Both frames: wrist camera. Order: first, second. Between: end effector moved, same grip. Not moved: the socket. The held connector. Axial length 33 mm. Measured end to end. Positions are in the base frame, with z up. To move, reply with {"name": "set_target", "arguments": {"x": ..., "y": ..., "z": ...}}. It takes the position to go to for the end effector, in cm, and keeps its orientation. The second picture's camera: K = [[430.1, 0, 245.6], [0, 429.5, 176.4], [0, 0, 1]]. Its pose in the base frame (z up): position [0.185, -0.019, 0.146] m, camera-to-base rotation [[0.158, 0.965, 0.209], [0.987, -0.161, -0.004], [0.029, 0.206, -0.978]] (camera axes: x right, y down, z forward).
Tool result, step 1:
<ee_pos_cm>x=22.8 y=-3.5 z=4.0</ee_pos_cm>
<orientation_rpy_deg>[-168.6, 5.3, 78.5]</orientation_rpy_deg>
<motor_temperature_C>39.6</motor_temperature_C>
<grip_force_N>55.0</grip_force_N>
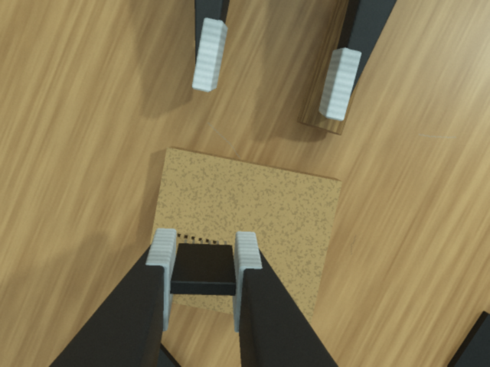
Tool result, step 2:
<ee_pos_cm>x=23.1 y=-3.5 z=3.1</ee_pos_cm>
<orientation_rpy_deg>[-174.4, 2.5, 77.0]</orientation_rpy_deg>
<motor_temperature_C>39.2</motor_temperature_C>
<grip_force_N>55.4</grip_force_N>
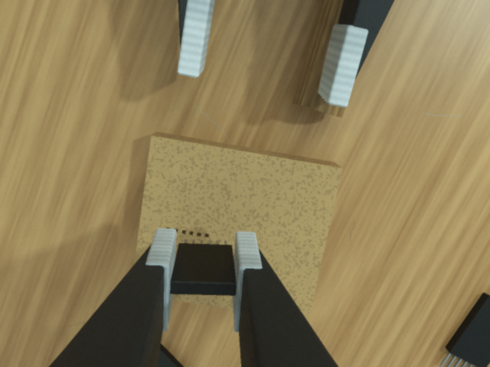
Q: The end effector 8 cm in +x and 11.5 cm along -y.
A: {"name": "set_target", "arguments": {"x": 31.1, "y": -15.0, "z": 3.1}}

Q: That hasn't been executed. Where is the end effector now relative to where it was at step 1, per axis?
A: x=0.3 y=0.0 z=-0.9

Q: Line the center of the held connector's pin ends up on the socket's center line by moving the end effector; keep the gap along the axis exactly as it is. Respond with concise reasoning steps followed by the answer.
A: Now at x=23.1 y=-3.5 z=3.1
Move by x=-0.3 y=-0.6 z=0.0
x: 23.1 - 0.3 = 22.8
y: -3.5 - 0.6 = -4.1
z: 3.1 + 0.0 = 3.1
=> {"name": "set_target", "arguments": {"x": 22.8, "y": -4.1, "z": 3.1}}
